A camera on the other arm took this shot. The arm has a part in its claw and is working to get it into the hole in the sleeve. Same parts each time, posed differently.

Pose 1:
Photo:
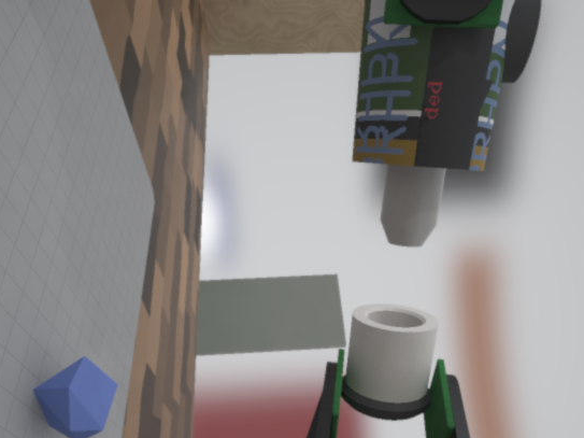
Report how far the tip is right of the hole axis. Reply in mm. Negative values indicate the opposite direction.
0.0
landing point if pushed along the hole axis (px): (395, 316)
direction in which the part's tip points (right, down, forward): [-0.07, 0.94, 0.34]
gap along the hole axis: 20.2 mm

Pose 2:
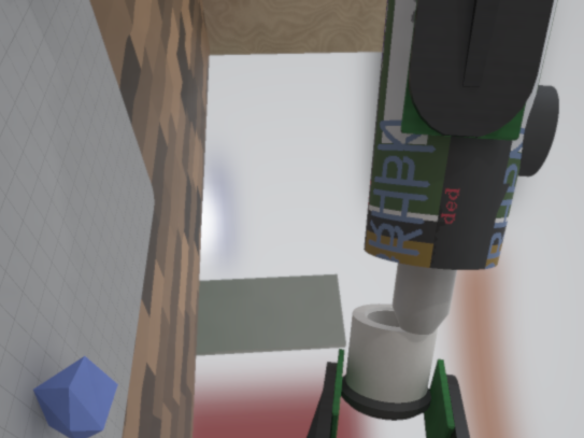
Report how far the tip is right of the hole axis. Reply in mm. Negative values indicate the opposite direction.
6.2
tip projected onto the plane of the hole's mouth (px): (417, 329)
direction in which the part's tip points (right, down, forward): [-0.07, 0.94, 0.34]
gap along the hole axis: 0.2 mm

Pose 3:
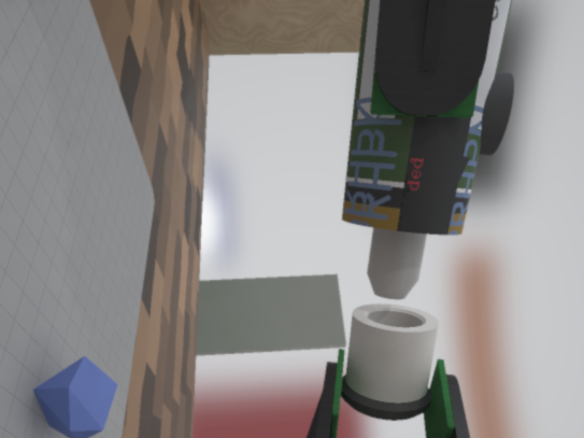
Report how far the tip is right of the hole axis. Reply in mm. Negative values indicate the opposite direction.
-2.3
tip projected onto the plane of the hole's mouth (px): (387, 312)
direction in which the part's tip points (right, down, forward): [-0.10, 0.95, 0.31]
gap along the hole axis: 5.0 mm

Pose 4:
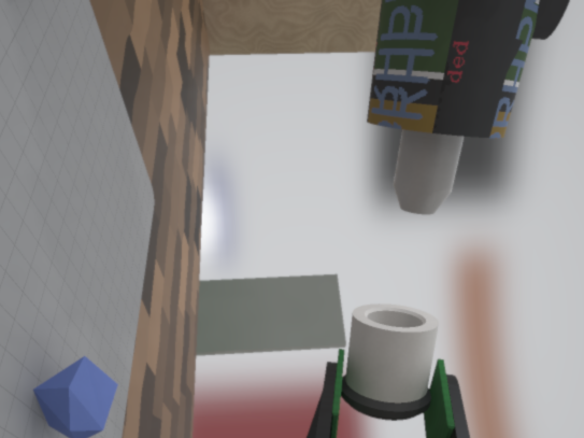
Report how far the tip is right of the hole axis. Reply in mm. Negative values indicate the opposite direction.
1.9
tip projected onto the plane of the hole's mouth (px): (402, 317)
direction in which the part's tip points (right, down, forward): [-0.09, 0.88, 0.46]
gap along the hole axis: 29.0 mm

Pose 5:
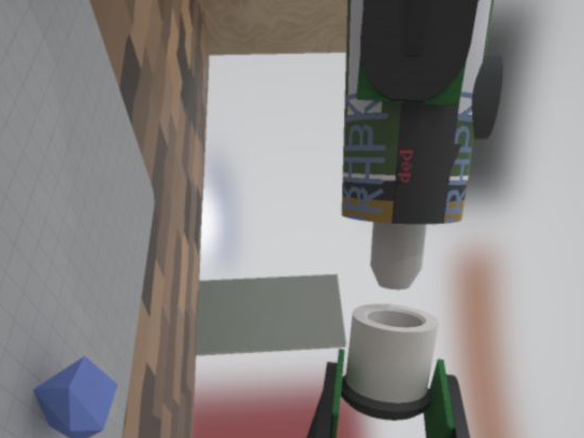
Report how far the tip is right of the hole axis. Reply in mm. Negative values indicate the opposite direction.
-1.4
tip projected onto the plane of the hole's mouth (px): (390, 309)
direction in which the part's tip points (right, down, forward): [-0.02, 0.94, 0.34]
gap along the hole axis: 7.3 mm

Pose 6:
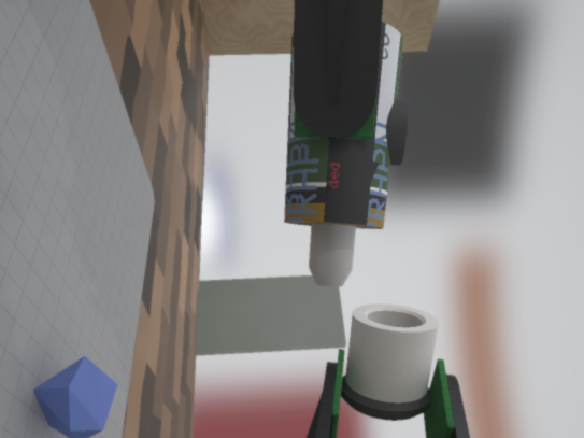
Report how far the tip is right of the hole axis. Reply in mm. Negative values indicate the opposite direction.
-20.6
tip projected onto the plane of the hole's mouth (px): (328, 288)
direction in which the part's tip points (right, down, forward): [-0.07, 0.98, 0.16]
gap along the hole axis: 0.9 mm

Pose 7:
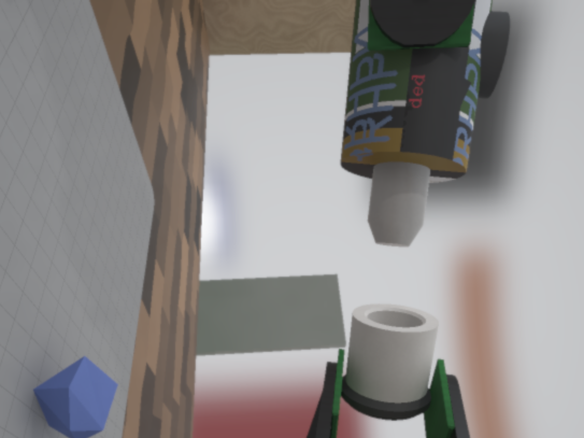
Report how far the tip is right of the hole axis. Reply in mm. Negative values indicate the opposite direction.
-3.2
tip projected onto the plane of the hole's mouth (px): (383, 316)
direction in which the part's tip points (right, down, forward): [-0.10, 0.99, 0.10]
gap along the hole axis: 19.8 mm

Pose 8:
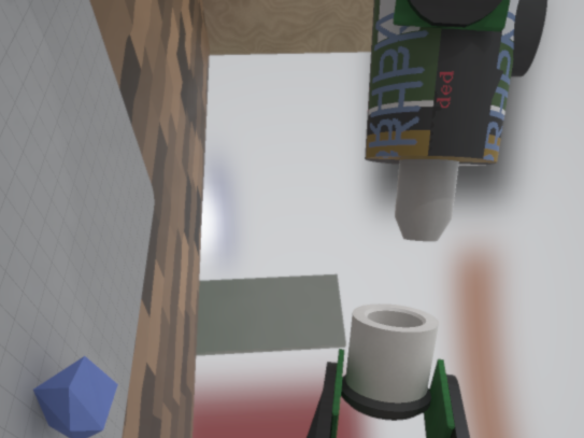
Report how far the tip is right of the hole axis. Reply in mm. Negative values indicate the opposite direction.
3.7
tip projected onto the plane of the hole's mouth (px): (408, 318)
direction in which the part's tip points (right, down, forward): [-0.04, 0.96, 0.27]
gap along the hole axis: 21.6 mm
